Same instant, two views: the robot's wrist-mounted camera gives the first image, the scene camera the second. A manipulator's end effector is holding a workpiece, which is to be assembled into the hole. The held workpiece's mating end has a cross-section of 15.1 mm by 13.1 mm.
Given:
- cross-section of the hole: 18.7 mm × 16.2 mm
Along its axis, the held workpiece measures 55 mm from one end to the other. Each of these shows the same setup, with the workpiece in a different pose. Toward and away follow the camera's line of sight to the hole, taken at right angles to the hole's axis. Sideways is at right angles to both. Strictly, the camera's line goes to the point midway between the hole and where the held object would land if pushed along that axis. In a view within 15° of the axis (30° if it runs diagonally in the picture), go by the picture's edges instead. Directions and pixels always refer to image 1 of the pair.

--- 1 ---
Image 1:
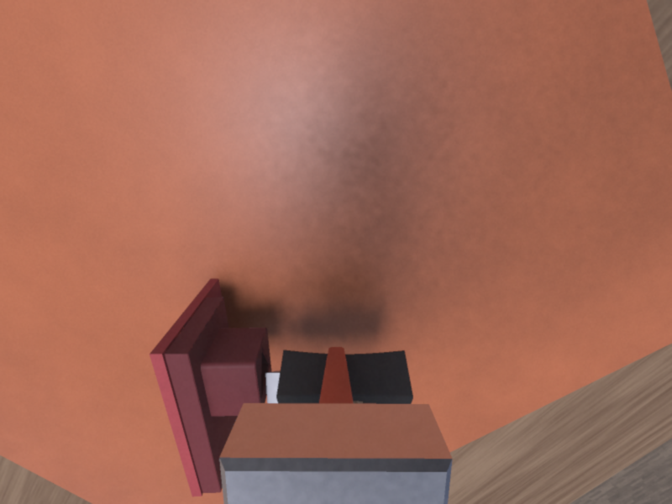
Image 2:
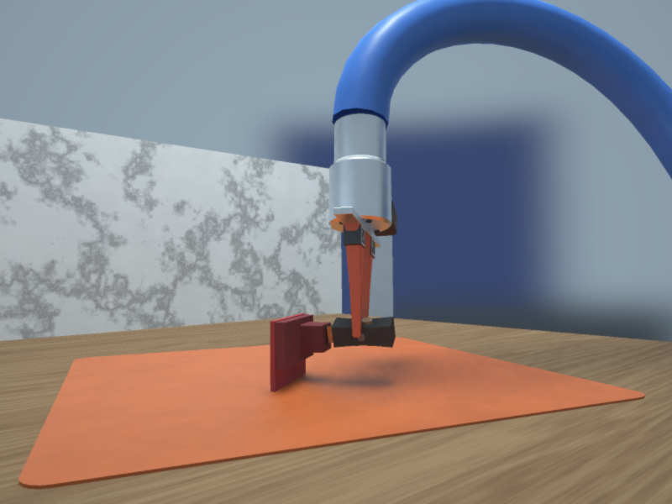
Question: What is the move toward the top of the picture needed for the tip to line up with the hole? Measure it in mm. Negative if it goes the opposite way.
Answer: 5.4
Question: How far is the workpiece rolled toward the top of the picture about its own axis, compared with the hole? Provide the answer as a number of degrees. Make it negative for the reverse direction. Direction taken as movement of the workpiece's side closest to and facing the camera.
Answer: -19
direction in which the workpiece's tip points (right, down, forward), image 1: [-1.00, 0.00, 0.00]

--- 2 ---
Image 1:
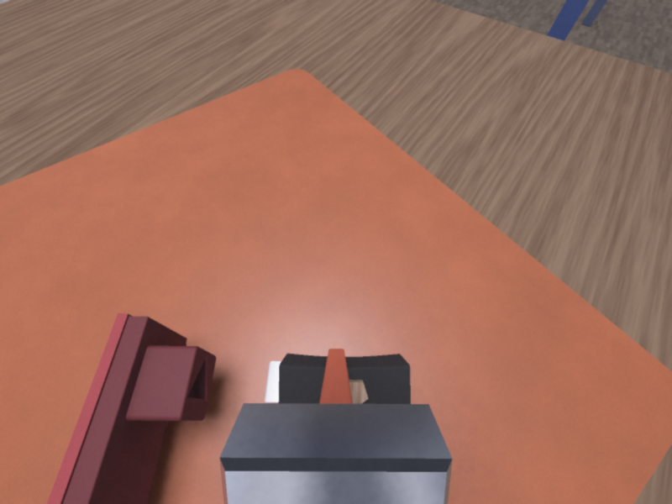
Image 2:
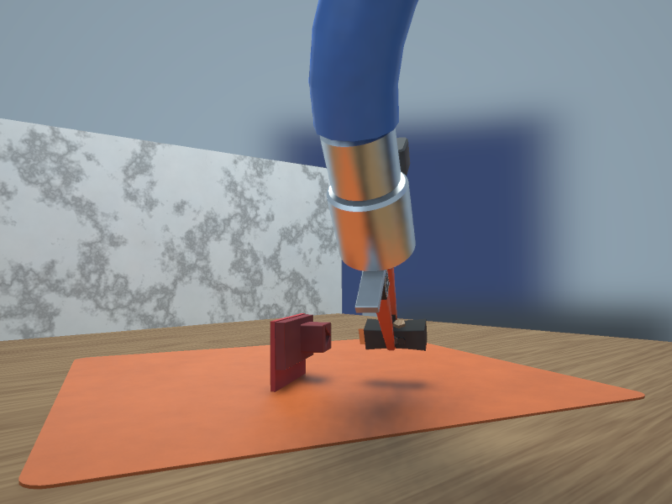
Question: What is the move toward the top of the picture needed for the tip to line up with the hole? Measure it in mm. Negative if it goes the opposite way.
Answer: -0.5
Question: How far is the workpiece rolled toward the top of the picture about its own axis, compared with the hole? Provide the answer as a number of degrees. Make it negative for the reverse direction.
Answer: -24
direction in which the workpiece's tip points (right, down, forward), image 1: [-1.00, 0.00, 0.00]

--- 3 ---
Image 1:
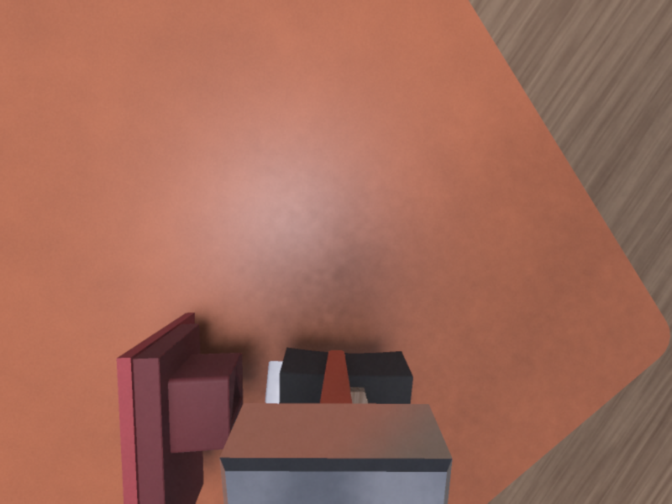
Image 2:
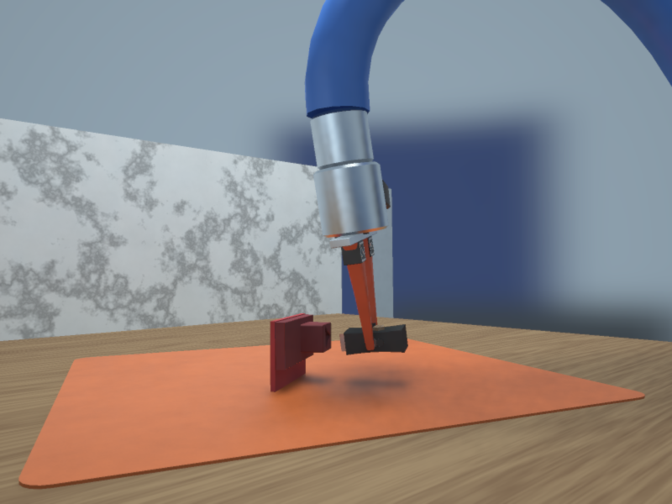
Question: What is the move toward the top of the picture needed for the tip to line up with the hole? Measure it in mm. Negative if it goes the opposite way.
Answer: -5.1
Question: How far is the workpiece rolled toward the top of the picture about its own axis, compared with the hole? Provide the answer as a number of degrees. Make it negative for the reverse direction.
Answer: -8
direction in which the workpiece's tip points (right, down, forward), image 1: [-1.00, -0.04, -0.03]

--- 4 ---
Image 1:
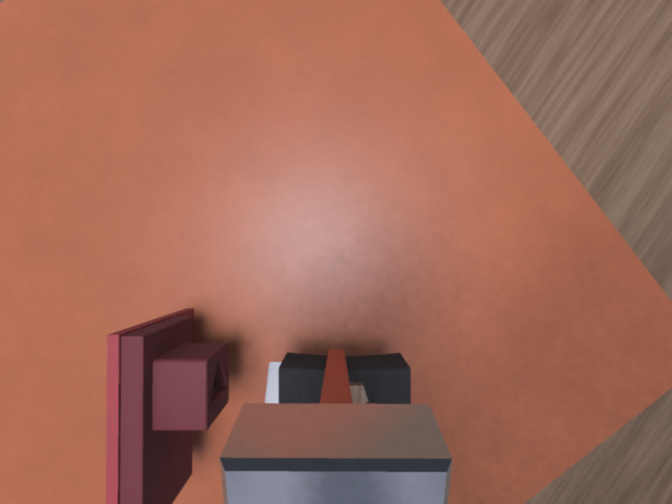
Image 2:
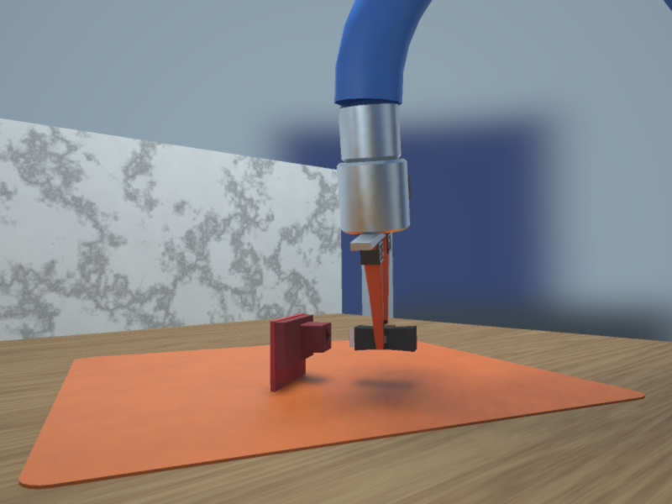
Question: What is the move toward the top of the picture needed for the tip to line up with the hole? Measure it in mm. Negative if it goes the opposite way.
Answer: 0.2
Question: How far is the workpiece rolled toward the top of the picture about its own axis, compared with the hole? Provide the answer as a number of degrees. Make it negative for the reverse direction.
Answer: 0
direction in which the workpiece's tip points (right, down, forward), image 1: [-1.00, 0.00, 0.00]

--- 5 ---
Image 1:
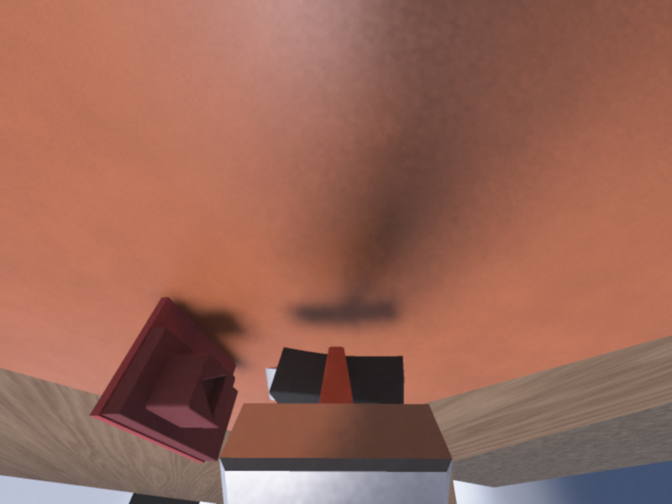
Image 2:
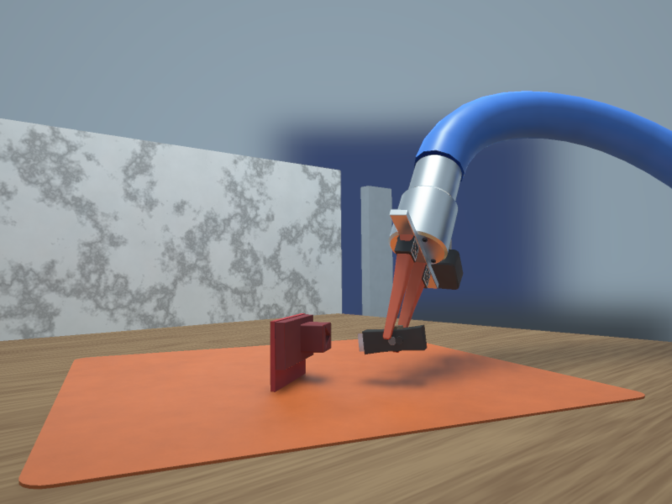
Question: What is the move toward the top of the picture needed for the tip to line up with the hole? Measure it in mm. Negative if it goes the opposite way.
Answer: -5.0
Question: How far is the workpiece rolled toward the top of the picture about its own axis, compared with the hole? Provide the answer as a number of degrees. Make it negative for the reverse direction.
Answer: 1
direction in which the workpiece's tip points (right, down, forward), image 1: [-0.97, 0.01, 0.25]

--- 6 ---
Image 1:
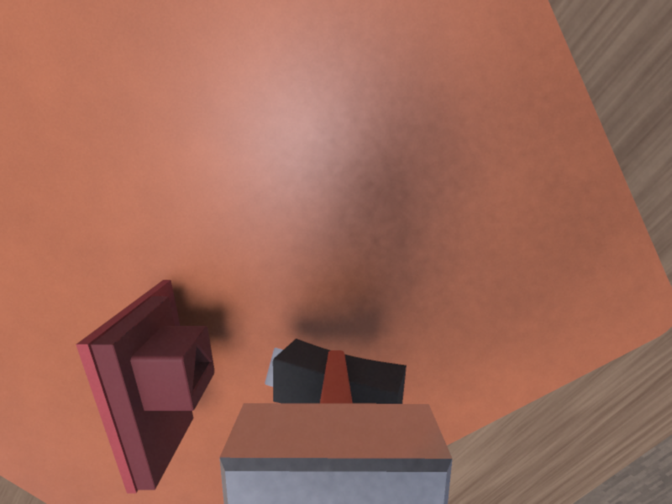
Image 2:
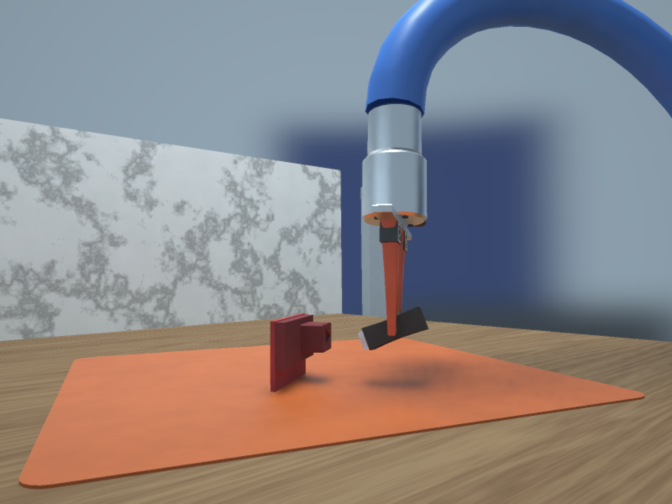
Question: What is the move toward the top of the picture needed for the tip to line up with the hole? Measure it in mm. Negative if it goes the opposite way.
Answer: -0.5
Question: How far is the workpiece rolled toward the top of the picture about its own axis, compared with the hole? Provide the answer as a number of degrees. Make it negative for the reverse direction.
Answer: 7
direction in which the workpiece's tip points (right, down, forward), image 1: [-0.93, -0.12, 0.35]
